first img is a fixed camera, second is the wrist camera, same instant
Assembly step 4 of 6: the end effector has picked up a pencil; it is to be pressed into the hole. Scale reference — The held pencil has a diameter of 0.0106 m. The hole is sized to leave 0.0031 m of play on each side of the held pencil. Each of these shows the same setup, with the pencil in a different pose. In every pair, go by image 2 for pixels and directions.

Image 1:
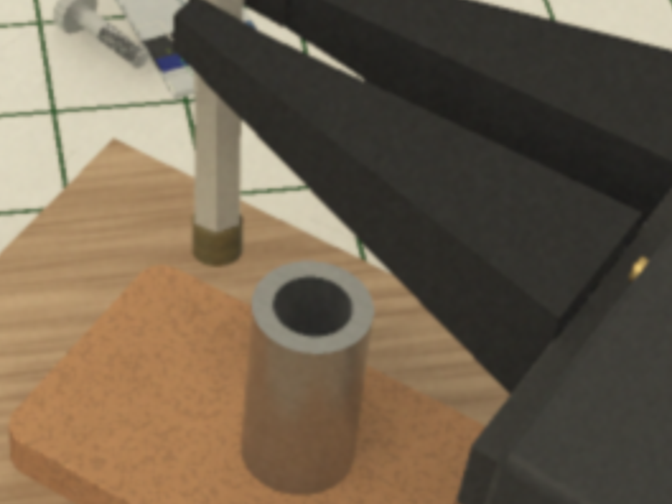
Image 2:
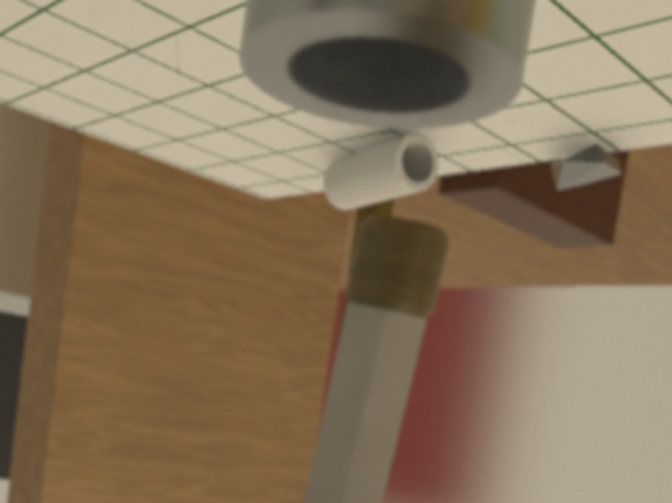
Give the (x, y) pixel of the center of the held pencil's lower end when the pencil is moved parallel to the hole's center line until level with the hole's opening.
(417, 155)

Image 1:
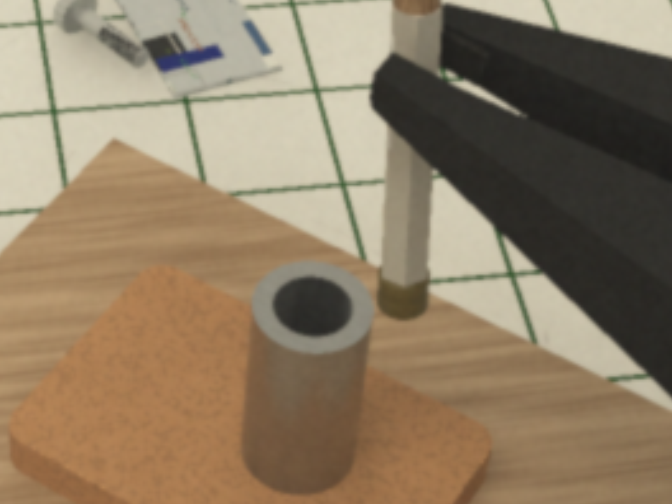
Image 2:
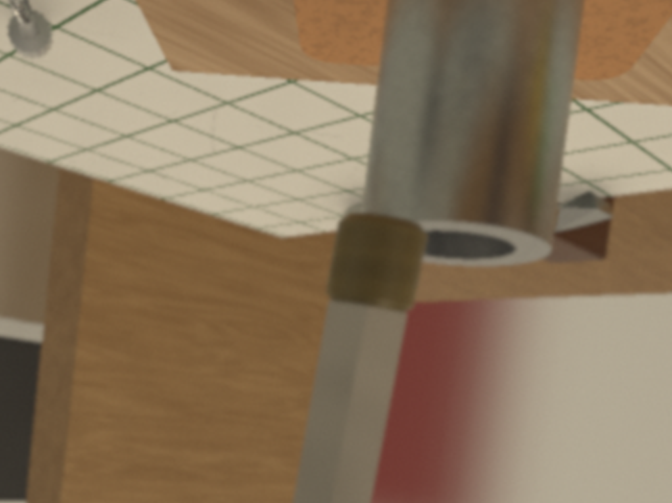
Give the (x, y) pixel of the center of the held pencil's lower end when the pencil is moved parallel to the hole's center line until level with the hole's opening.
(385, 208)

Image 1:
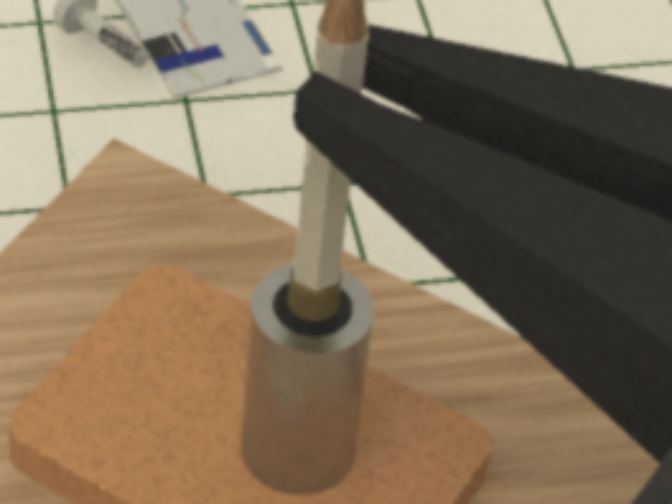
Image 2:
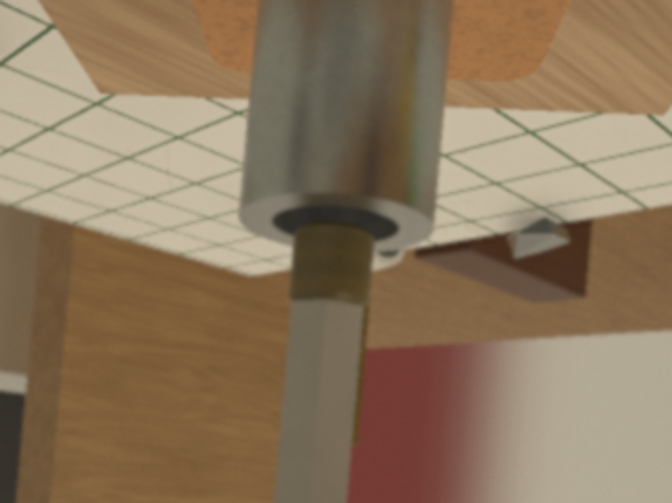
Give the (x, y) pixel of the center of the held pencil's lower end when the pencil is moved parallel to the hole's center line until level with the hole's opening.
(335, 226)
